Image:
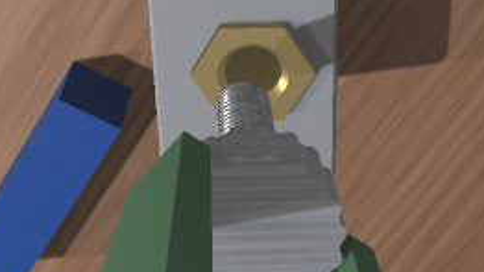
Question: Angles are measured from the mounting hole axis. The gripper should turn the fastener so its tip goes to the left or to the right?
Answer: So the tip goes to the right.
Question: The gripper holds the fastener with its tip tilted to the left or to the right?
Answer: The tip is tilted to the left.
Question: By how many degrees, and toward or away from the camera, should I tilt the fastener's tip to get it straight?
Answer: 11 degrees, toward the camera.
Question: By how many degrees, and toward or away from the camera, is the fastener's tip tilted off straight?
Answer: 11 degrees, away from the camera.
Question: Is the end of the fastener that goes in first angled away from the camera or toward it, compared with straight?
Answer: away
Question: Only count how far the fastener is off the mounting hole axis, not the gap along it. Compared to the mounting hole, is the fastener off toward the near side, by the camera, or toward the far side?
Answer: Toward the near side, 2.7 mm.
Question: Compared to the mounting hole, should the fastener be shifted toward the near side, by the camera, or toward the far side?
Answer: Toward the far side, 2.7 mm.
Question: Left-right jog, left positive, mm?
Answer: -2.0 mm
